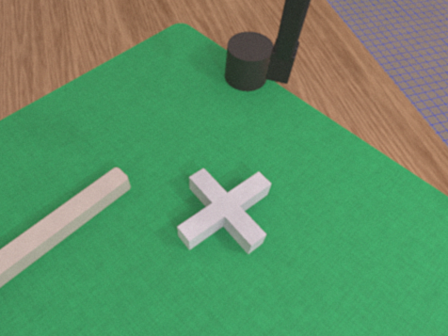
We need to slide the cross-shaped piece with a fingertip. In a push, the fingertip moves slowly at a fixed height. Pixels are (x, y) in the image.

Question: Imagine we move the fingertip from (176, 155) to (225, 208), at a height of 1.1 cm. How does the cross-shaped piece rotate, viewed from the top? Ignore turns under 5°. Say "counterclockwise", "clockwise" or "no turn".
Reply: no turn
